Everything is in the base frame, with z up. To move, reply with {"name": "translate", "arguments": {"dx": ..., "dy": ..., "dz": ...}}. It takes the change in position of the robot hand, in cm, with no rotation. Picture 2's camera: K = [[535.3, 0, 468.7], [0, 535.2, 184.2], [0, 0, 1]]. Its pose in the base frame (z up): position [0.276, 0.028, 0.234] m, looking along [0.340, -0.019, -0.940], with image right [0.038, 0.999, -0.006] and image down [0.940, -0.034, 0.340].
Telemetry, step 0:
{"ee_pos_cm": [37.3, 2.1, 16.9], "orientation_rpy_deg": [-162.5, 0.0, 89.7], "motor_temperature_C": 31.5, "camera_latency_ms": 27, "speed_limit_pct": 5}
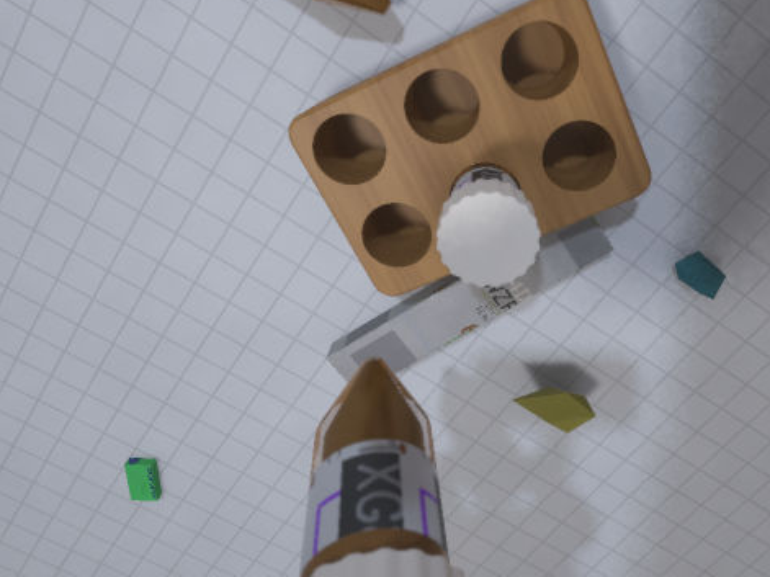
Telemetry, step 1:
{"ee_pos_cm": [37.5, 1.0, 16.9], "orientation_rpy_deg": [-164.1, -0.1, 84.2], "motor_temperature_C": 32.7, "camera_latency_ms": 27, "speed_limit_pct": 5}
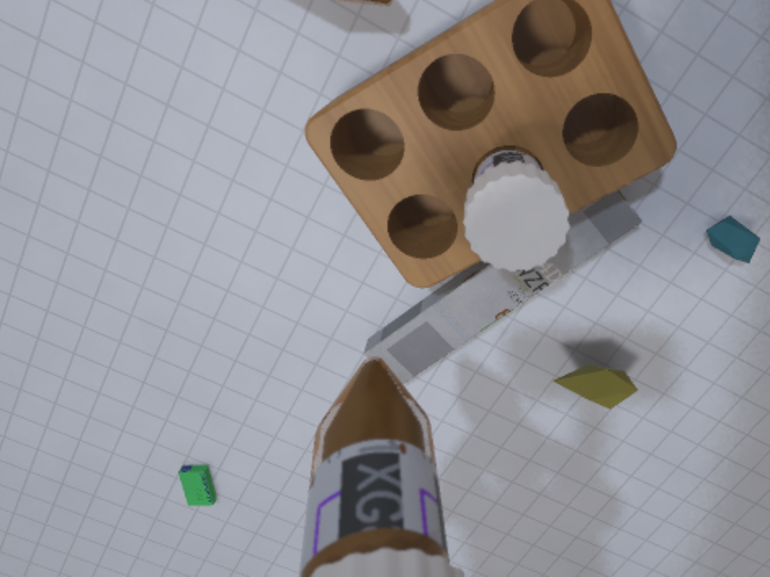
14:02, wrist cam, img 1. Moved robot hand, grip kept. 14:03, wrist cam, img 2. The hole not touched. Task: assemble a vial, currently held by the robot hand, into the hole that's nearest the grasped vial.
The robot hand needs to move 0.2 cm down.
{"name": "translate", "arguments": {"dx": 0.0, "dy": 0.0, "dz": -0.2}}
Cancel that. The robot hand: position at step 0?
[37.3, 2.1, 16.9]
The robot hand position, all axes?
[37.5, 1.0, 16.9]
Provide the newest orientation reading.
[-164.1, -0.1, 84.2]
